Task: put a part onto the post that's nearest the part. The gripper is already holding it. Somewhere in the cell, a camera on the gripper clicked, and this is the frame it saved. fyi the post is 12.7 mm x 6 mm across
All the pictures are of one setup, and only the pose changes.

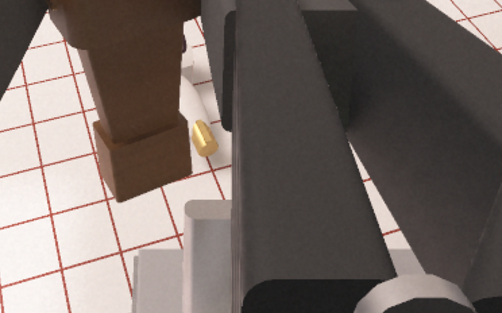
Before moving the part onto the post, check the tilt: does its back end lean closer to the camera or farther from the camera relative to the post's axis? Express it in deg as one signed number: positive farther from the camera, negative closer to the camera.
-1
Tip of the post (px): (212, 209)
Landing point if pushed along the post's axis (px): (146, 206)

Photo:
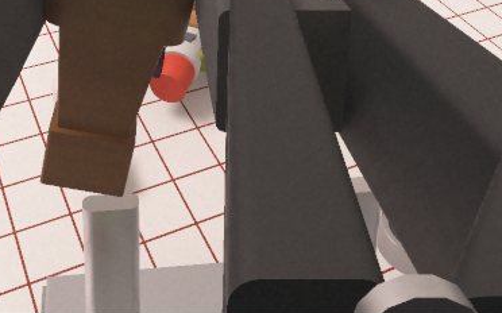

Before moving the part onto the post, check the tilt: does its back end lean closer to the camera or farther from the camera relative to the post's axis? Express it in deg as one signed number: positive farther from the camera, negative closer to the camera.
-8
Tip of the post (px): (110, 202)
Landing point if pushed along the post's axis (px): (85, 207)

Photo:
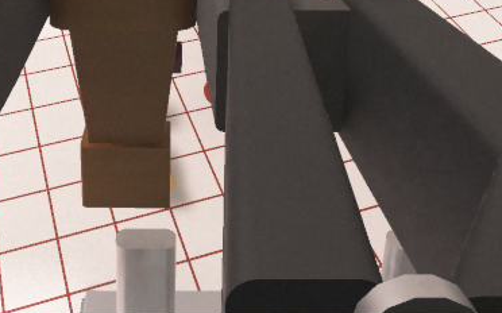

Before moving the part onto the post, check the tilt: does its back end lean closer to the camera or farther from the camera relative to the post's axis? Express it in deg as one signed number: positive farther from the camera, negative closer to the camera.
2
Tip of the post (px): (146, 238)
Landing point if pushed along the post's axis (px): (128, 229)

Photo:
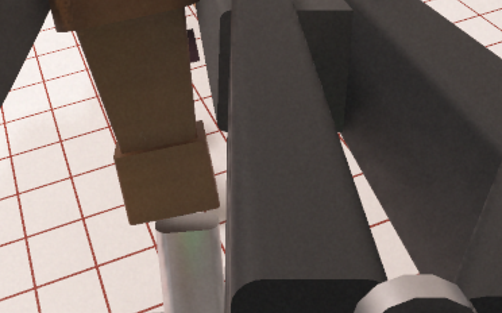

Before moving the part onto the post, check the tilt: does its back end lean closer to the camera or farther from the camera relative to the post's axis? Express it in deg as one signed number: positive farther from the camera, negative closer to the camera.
5
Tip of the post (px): (186, 222)
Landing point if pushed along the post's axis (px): (176, 221)

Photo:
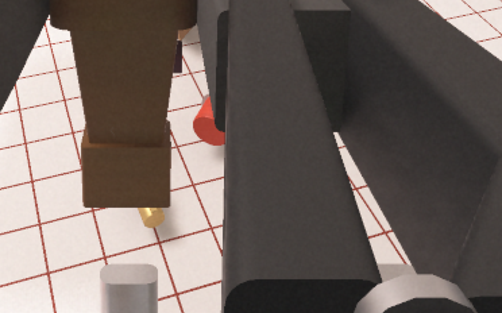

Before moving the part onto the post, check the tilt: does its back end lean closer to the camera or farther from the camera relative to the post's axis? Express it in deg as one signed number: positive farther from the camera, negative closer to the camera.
0
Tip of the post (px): (129, 273)
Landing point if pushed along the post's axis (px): (129, 273)

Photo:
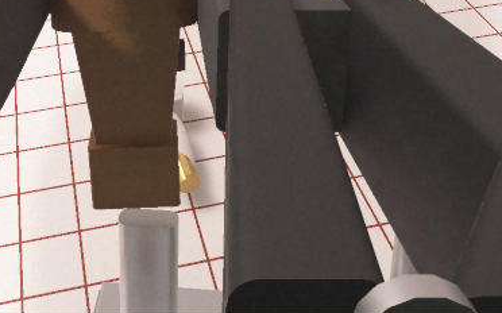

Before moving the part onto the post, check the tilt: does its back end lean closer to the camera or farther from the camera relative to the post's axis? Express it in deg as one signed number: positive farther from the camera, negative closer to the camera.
0
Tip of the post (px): (148, 218)
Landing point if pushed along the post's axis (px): (137, 217)
